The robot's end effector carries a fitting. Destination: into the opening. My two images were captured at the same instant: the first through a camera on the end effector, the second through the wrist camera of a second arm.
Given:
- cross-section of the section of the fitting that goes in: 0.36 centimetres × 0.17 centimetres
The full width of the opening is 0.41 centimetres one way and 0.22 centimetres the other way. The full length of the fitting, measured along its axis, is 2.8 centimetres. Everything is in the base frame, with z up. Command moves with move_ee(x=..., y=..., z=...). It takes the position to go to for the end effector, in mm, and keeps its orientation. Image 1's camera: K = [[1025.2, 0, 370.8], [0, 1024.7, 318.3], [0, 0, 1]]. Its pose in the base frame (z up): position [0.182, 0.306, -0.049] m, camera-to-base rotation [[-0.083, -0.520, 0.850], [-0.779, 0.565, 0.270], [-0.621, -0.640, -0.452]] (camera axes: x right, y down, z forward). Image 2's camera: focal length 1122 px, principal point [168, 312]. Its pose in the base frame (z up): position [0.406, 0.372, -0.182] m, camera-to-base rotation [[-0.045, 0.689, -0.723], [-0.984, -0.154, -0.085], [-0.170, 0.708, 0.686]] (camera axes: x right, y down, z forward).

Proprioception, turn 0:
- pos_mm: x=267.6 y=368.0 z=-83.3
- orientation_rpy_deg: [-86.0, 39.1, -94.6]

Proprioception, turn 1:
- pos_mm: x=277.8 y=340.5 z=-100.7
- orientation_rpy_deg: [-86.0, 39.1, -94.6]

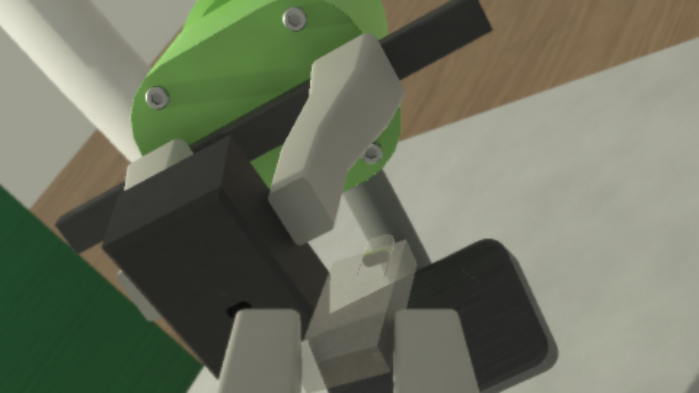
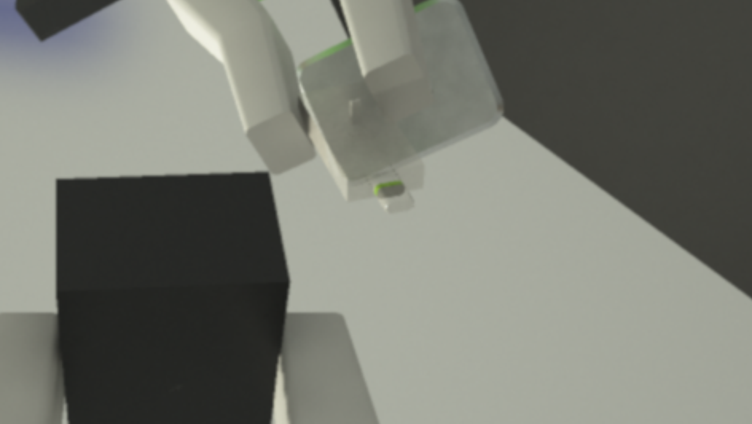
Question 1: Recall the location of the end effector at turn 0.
x=267.6 y=368.0 z=-83.3
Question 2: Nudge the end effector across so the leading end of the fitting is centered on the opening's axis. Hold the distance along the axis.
move_ee(x=281.7, y=370.1, z=-104.6)
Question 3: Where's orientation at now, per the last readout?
[-86.0, 39.1, -94.6]
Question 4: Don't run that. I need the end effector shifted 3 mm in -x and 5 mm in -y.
move_ee(x=274.8, y=335.5, z=-100.7)
